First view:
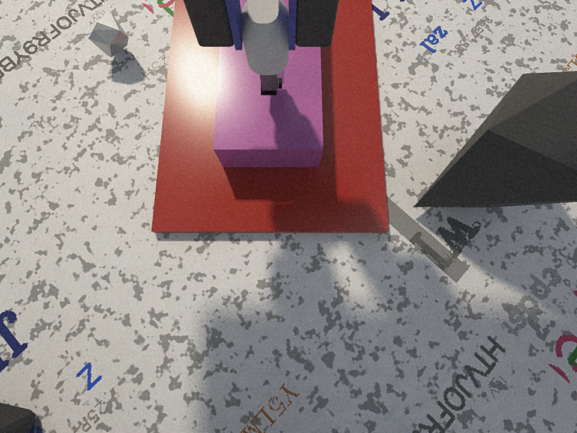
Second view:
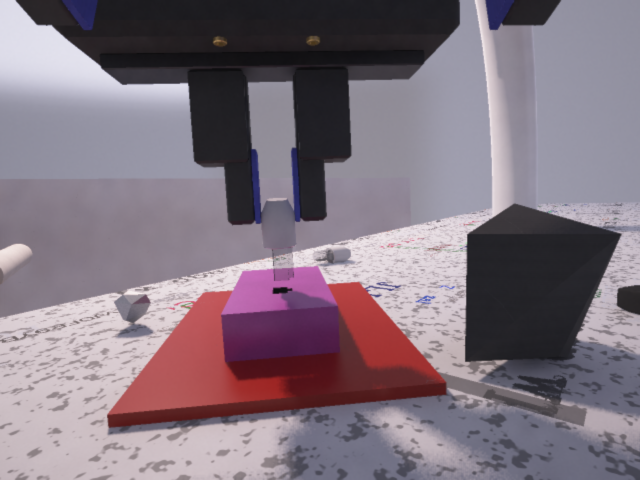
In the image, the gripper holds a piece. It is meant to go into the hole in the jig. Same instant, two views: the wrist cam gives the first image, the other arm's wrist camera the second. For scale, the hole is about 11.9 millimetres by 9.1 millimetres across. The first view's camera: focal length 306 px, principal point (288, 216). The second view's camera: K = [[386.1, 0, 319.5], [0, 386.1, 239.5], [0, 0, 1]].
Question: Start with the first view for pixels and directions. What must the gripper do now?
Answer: Swing the piece's back end 5.2 degrees to the far side, pivoting on its tip. Shift the piece 1 mm left and 3 mm to the far side. Then guide it straight in.
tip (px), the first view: (270, 77)
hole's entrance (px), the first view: (268, 83)
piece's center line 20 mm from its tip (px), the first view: (267, 43)
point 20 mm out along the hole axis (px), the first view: (265, 47)
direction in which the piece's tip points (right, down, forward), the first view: [0.00, 0.14, 0.99]
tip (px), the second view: (281, 276)
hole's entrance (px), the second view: (280, 290)
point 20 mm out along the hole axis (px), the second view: (277, 247)
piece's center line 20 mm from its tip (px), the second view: (279, 233)
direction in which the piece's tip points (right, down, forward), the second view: [0.04, 0.98, 0.22]
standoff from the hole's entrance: 7 mm
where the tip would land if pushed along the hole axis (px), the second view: (282, 291)
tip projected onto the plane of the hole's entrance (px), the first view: (271, 88)
